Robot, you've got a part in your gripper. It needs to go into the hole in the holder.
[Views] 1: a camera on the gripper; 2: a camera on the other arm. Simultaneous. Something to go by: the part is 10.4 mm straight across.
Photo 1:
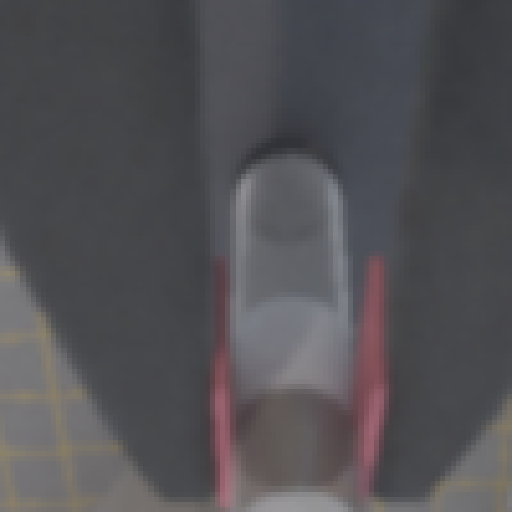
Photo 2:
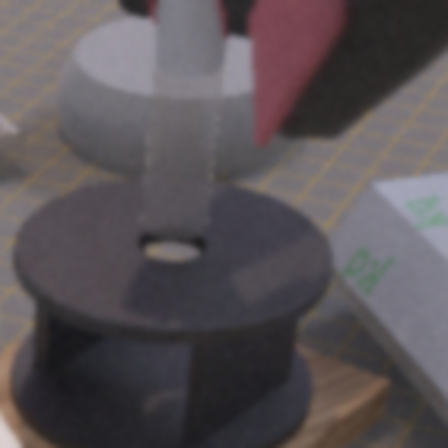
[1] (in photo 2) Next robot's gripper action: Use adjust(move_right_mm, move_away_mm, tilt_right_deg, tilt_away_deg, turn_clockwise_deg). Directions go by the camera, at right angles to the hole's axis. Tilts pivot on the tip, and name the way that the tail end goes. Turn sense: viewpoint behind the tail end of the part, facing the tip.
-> adjust(-0.1, -0.3, 0, 0, 0)
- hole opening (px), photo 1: (287, 191)
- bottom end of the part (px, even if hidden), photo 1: (287, 202)
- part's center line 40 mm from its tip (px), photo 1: (294, 438)
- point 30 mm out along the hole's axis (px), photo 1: (292, 355)
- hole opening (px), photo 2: (171, 243)
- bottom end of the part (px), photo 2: (174, 226)
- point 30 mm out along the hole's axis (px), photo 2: (188, 64)
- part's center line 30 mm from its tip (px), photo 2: (190, 44)
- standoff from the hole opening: 2.9 mm
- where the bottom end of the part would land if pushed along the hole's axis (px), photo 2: (172, 242)
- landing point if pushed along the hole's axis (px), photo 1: (287, 188)
